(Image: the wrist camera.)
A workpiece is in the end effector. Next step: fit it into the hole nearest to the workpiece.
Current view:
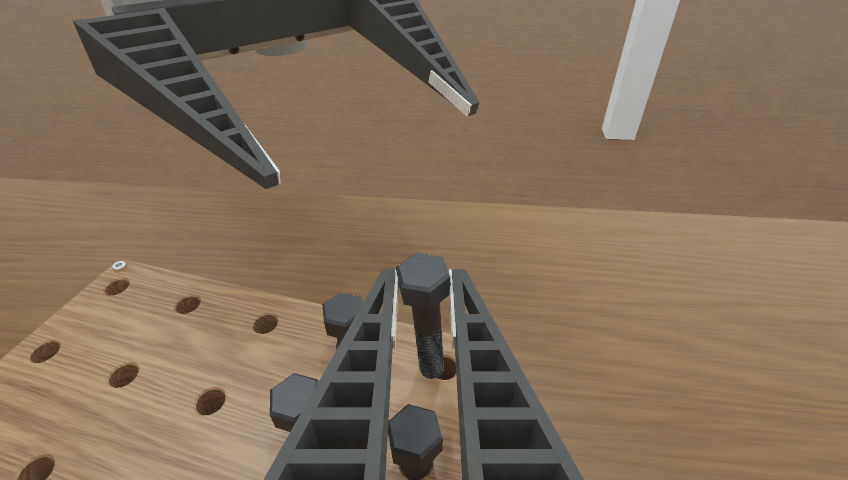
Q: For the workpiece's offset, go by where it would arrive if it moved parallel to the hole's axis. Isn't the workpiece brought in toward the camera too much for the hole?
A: Yes
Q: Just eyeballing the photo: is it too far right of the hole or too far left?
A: It's too far left.
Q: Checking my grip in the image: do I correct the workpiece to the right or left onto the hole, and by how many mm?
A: Right, 5 mm
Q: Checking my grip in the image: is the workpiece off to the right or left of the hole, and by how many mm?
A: Left, 5 mm
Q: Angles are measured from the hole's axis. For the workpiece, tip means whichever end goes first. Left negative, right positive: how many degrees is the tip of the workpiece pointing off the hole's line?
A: 2.9°
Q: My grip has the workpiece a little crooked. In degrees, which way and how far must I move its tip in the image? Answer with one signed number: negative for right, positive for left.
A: 2.9°
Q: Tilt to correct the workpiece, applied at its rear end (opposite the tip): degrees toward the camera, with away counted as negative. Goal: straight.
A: -1.9°
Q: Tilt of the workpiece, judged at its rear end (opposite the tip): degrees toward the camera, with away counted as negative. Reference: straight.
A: 1.9°
